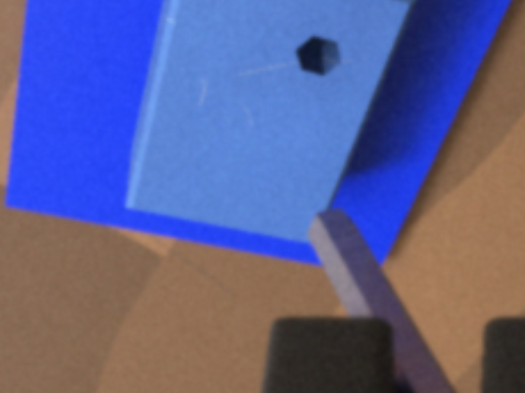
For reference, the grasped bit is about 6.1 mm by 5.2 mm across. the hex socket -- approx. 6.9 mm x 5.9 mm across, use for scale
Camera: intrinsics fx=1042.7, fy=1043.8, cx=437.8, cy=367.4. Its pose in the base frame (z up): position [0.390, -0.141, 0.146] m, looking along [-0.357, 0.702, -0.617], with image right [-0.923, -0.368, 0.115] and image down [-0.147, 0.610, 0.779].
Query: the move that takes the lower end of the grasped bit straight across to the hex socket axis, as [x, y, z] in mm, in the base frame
[-0.2, 0.1, 0.0]
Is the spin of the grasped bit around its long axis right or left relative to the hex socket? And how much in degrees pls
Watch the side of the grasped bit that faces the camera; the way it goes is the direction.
22 degrees left
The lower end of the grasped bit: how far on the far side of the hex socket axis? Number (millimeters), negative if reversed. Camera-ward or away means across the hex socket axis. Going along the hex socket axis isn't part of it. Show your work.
Tip at (330, 227), hex socket at (318, 56)
Gap along the axis ≈ 34.8 mm
Pushed straight in, it lands at (317, 55)
Its miss has a component of 0.7 px closer to the camera
Scale that way ≈ 6.1 px/mm
Offset = 0.7 / 6.1 = 0.1 mm
Final answer: -0.1
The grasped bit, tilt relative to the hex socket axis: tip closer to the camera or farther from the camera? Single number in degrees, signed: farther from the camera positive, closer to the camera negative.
14
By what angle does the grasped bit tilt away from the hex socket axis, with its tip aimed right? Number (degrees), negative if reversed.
-13
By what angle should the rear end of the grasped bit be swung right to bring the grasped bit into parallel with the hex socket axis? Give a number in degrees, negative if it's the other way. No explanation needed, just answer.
-13
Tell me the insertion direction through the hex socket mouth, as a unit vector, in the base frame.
[0.00, 0.00, -1.00]
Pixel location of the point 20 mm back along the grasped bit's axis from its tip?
(380, 316)
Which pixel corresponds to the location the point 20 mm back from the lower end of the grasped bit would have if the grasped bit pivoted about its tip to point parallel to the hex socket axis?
(339, 355)
